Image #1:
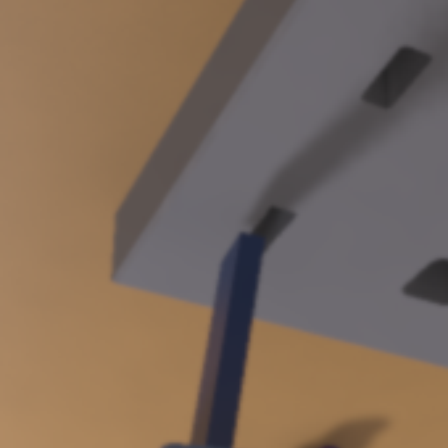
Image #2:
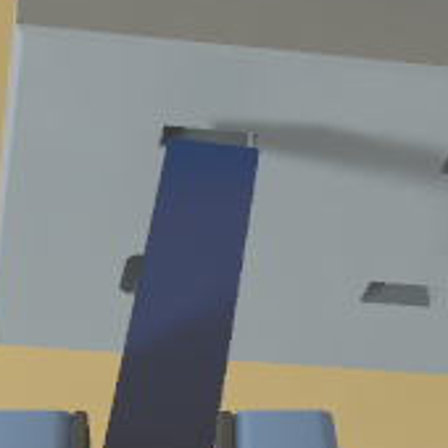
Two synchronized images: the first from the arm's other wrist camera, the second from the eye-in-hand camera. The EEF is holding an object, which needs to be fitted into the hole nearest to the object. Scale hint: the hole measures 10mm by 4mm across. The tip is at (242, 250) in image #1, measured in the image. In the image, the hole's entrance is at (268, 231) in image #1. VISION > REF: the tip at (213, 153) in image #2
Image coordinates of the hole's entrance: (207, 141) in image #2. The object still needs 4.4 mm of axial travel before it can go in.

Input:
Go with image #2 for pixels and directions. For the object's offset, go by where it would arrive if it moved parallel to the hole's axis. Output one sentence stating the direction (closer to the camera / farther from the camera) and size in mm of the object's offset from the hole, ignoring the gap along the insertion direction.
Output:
The object is 3.9 mm closer to the camera.

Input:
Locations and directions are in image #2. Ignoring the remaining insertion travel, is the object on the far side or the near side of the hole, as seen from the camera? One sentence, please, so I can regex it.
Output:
It is on the near side.

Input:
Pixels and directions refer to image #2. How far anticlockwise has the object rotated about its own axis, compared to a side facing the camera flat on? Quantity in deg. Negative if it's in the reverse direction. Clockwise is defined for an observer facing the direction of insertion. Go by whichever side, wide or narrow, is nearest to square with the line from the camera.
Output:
4

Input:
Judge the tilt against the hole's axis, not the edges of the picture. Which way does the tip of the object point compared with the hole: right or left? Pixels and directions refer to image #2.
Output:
Right

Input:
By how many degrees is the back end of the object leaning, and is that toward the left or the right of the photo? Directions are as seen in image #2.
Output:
9°, toward the left.

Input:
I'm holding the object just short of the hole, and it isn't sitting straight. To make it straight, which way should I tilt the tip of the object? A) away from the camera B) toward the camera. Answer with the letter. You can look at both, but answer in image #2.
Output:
B

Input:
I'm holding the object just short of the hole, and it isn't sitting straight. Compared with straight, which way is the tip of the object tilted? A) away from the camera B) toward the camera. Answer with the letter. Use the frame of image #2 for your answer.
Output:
A

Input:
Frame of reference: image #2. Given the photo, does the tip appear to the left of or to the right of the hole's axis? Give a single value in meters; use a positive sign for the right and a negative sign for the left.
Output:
0.0006

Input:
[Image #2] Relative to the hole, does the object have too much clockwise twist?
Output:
No.
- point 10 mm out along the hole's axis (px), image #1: (270, 290)
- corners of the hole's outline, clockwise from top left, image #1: (272, 206), (298, 214), (264, 254), (239, 247)
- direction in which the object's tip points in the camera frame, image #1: [0.15, -0.90, 0.40]
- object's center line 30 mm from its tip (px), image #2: (168, 399)
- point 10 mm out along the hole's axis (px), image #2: (209, 219)
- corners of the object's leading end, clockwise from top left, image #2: (168, 136), (259, 148), (257, 170), (167, 159)
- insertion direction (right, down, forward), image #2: [0.00, -0.85, 0.52]
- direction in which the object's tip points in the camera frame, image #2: [0.16, -0.78, 0.61]
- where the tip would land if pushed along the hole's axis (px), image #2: (212, 119)
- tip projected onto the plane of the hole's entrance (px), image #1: (242, 224)
